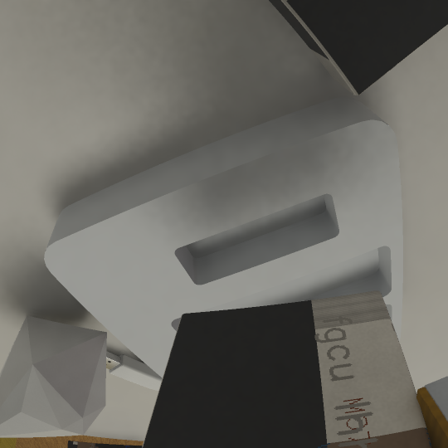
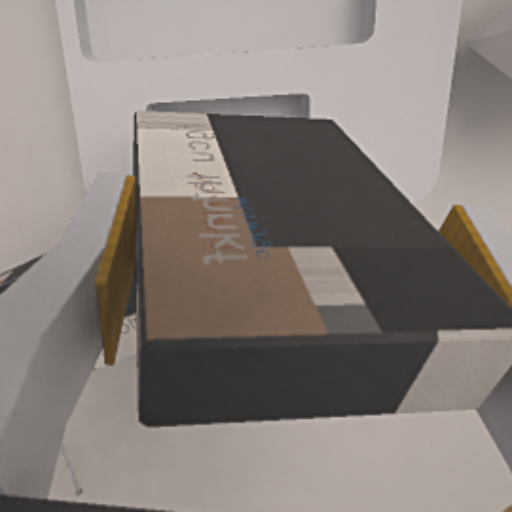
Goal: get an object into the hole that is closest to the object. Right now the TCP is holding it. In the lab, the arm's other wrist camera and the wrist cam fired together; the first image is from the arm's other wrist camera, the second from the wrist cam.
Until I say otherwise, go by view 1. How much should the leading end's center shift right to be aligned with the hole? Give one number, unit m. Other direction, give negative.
0.0000
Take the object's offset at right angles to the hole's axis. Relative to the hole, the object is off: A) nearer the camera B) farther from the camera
B
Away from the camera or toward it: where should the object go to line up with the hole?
Toward it
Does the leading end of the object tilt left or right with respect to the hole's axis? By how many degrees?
9° right
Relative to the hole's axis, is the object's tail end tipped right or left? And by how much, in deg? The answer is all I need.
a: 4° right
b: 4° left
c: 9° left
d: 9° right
c
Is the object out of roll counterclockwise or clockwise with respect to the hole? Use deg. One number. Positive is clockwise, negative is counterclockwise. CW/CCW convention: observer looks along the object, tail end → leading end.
+8
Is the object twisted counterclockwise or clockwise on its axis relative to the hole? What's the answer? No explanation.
clockwise
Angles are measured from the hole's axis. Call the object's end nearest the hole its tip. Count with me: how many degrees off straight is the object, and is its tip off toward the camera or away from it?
14 degrees, away from the camera.
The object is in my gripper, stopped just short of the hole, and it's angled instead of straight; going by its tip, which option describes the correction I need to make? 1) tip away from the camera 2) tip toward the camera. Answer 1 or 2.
2
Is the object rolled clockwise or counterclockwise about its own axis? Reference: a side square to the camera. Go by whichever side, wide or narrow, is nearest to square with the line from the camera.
counterclockwise
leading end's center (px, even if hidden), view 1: (283, 327)
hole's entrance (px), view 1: (259, 242)
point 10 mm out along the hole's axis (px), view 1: (264, 261)
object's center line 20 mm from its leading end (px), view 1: (284, 379)
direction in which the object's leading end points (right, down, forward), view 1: [0.10, -0.46, 0.88]
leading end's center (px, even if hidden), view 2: (232, 146)
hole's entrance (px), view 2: (227, 128)
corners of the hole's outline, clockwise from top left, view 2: (144, 103), (310, 92), (308, 152), (150, 161)
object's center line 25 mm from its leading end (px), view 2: (251, 189)
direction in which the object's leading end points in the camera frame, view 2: [-0.11, -0.58, 0.81]
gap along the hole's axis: 0.0376 m
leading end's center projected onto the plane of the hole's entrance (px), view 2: (227, 126)
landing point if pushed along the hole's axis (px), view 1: (260, 244)
